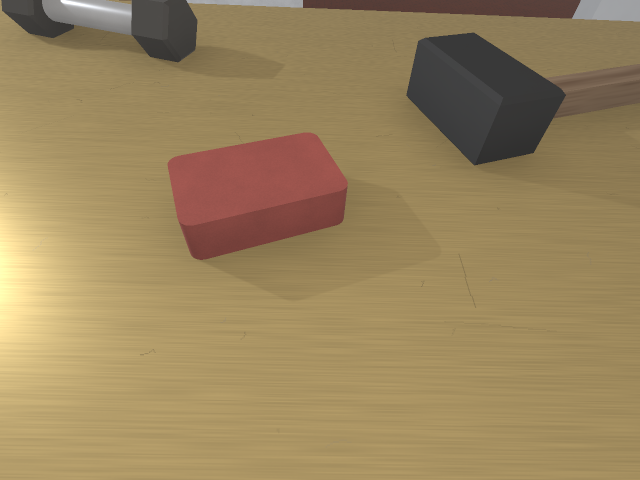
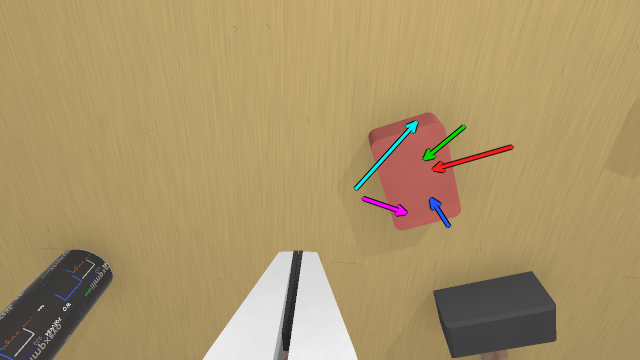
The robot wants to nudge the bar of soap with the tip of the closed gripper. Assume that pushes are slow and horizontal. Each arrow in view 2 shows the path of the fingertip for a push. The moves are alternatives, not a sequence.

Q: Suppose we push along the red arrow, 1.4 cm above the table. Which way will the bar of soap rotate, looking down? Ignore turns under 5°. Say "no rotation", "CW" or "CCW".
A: no rotation

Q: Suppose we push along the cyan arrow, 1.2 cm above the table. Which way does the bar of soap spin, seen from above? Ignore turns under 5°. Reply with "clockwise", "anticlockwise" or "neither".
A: clockwise

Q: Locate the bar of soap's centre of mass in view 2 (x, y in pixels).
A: (414, 173)
